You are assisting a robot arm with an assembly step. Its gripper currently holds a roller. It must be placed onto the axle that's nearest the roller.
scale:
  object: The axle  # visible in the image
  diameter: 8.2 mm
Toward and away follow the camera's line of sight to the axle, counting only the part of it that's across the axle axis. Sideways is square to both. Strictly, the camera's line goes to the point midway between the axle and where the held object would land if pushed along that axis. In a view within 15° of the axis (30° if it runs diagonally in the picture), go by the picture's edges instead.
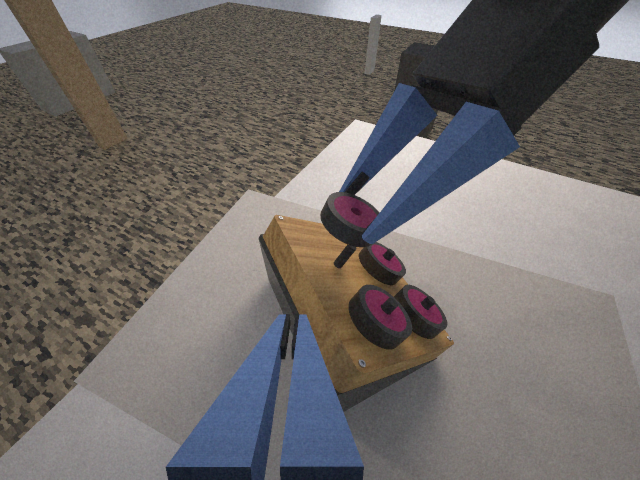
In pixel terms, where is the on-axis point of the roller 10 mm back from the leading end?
[353, 215]

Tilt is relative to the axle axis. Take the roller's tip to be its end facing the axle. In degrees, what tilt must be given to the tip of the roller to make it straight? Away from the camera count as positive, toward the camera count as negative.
-11°

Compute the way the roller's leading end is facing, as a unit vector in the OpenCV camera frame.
[-0.38, 0.70, 0.60]

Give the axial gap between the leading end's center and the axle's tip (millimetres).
16.1 mm

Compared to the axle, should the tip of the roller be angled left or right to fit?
Left.

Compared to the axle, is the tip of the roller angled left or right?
Right.

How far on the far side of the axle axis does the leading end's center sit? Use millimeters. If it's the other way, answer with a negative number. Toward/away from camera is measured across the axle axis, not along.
-11.5

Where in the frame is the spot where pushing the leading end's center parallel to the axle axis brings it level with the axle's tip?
[336, 241]

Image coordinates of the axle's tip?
[352, 246]

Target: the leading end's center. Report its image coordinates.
[347, 225]
